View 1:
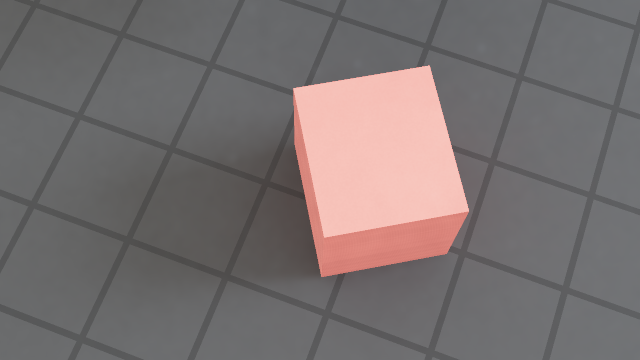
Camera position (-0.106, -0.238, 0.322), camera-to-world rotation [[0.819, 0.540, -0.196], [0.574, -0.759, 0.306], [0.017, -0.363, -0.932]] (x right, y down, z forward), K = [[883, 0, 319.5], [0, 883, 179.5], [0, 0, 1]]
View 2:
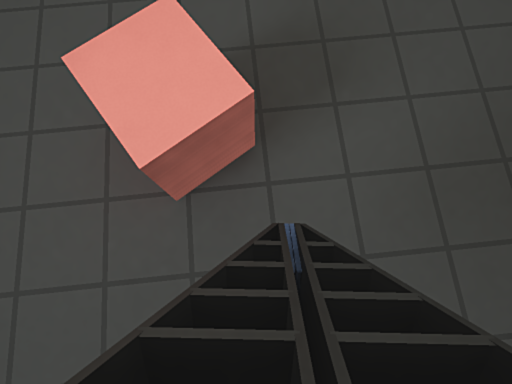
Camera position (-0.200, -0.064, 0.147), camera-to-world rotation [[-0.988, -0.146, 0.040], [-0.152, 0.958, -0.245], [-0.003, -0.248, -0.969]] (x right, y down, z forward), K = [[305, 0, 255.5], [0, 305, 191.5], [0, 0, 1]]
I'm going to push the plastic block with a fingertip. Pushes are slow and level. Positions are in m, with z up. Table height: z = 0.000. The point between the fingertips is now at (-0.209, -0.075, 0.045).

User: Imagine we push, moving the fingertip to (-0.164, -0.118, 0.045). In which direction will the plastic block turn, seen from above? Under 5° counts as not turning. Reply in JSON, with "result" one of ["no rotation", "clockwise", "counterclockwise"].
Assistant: {"result": "no rotation"}
